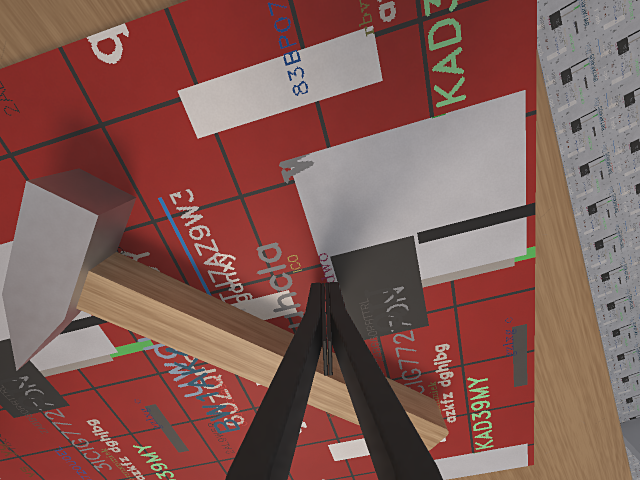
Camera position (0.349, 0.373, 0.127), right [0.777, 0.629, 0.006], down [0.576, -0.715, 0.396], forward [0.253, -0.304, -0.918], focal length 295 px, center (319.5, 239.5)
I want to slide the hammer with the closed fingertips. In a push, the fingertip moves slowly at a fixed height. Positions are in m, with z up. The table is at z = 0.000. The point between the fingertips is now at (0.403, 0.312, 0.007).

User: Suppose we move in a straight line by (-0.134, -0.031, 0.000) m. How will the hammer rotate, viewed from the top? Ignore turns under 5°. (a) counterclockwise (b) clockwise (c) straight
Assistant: a

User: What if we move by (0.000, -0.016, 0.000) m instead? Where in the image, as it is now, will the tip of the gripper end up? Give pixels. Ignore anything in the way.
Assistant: (305, 318)

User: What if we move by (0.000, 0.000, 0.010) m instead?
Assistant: (325, 311)
